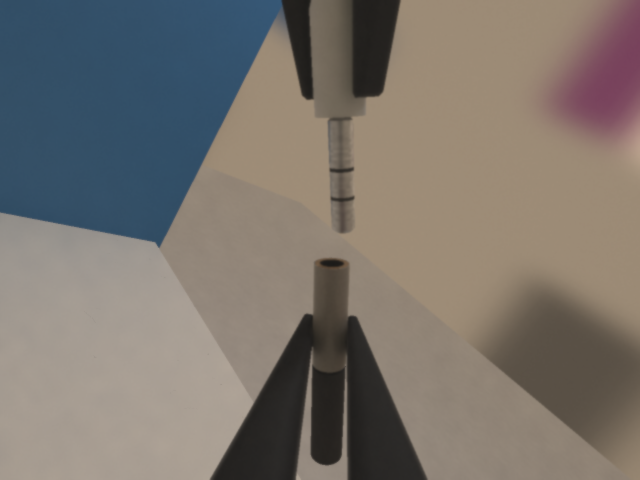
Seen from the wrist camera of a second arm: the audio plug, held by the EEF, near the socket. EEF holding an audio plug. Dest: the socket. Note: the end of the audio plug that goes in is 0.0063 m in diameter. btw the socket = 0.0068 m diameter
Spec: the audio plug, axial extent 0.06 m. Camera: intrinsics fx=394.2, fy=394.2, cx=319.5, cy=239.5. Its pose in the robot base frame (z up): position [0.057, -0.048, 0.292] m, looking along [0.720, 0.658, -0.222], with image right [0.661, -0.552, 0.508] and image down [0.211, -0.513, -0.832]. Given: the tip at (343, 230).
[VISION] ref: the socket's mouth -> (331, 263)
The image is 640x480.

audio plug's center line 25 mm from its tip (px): (340, 136)
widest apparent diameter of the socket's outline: 25 px
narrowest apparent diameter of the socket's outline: 8 px
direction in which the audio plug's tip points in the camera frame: [0.05, 0.94, 0.34]
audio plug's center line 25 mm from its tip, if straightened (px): (346, 136)
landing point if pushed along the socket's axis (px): (342, 261)
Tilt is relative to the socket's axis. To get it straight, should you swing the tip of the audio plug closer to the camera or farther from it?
closer
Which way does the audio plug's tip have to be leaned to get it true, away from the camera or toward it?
Toward
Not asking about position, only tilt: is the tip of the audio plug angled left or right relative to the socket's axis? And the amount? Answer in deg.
right, 4°
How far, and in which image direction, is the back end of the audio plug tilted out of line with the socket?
4° to the left
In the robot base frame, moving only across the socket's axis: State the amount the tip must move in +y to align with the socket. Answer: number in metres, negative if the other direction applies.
0.0005
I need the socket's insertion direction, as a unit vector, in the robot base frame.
[0.38, -0.31, -0.87]
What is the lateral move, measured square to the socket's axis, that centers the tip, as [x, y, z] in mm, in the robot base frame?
[-2.9, 0.5, -1.4]
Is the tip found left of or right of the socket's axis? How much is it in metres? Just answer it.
right, 0.0028 m
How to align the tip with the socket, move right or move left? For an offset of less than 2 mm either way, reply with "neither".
left
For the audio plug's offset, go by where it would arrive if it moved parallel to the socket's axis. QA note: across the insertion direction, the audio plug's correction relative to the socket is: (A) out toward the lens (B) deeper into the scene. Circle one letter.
A
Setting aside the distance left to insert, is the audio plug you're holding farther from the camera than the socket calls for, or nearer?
Farther
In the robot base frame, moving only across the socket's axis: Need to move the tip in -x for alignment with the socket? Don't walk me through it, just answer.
yes
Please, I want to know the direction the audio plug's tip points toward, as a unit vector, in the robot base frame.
[0.48, -0.28, -0.83]
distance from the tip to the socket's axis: 0.0033 m
